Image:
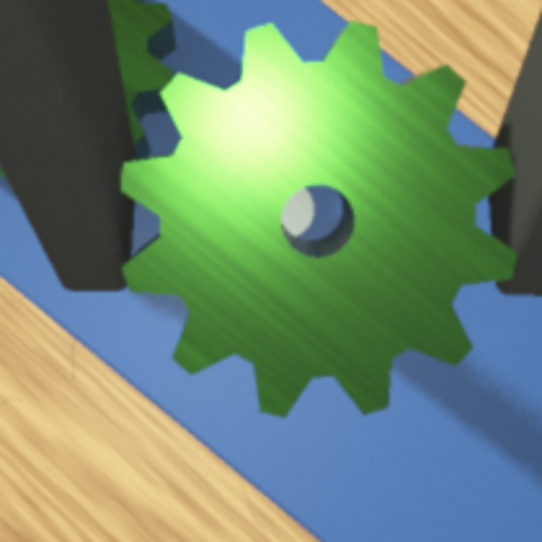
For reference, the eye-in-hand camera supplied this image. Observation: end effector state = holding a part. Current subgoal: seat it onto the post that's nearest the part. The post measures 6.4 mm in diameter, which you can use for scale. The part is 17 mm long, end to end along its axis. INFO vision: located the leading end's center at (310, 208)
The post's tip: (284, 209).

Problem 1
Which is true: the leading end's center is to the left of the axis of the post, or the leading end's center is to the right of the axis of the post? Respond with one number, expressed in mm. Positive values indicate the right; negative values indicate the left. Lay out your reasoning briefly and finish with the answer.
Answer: Leading end at (310, 208), post at (284, 209)
Gap along the axis ≈ 4.4 mm
Pushed straight on, it lands at (307, 212)
Its miss has a component of 22.9 px to the right
Scale that way ≈ 9.17 px/mm
Offset = 22.9 / 9.17 = 2.5 mm
Answer: +2.5
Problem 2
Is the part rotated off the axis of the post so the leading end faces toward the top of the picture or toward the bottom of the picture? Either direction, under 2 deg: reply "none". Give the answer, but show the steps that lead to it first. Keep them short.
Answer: Leading end at (310, 208)
10 mm back along its center line: (314, 215)
If it were straight, that would be at (318, 197)
The difference has a component of 18.1 px toward the bottom of the picture
At about 10.23 px/mm, that's 18.1 / 10.23 = 1.8 mm
Its back end leans asin(1.8 / 10) = 10° that way, so its leading end points toward the top of the picture
Answer: up
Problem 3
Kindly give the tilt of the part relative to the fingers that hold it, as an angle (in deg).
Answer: 31 deg
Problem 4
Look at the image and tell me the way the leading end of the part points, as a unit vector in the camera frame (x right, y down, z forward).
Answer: [0.01, -0.05, 1.00]
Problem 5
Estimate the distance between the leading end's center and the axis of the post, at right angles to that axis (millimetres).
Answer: 2.5 mm
